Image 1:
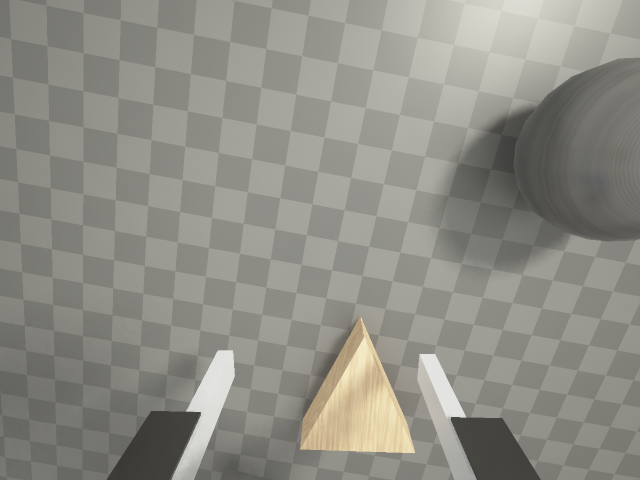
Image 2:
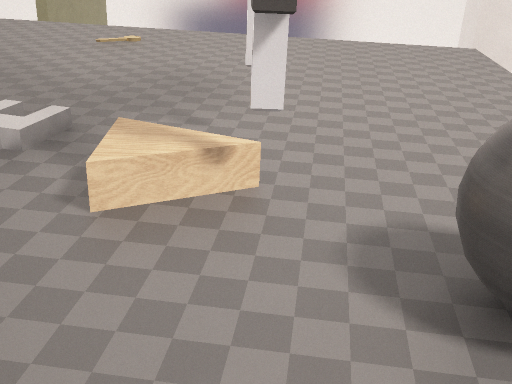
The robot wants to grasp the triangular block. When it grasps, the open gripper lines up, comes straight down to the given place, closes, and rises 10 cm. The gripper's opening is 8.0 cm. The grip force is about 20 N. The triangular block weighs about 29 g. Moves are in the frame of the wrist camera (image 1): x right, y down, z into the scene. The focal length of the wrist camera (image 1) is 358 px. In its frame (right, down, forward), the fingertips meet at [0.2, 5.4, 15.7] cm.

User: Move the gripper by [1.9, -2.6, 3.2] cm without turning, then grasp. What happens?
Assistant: The fingers miss it, and close on air.
